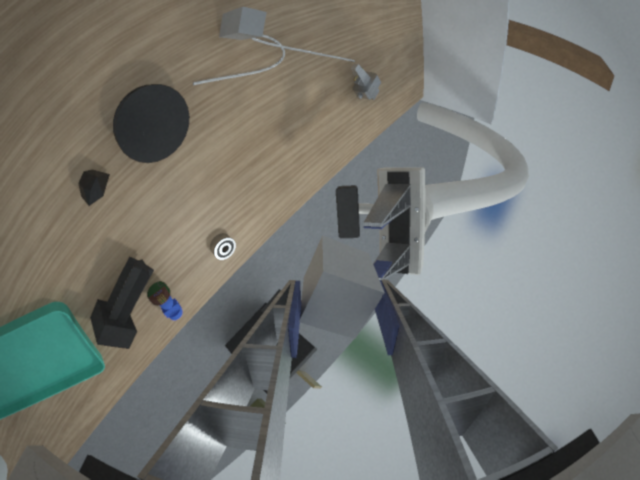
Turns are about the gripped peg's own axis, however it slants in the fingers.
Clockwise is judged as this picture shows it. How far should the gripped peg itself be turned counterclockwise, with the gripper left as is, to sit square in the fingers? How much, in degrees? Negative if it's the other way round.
22
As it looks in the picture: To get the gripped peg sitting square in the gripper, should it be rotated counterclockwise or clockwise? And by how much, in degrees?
counterclockwise, 22°
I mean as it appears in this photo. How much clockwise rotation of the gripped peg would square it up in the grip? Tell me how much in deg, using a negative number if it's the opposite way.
-22
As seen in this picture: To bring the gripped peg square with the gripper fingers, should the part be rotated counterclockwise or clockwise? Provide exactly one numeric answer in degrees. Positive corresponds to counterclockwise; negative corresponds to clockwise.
22
